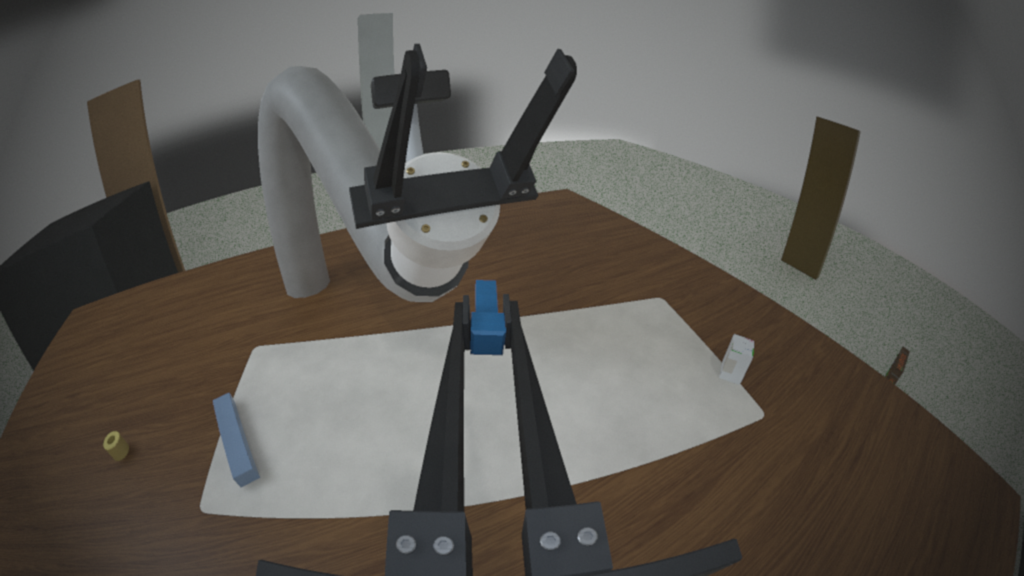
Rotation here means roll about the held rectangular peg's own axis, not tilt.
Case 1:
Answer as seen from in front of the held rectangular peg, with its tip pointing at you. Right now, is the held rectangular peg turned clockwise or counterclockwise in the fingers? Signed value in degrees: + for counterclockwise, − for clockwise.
5

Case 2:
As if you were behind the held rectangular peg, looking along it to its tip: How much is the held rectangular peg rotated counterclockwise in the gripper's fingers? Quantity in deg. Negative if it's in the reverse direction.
-5

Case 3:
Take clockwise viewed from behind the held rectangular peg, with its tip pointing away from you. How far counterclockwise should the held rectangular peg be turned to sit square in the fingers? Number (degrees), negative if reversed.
5

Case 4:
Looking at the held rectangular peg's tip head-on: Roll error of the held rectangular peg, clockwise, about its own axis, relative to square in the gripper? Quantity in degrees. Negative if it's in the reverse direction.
-5
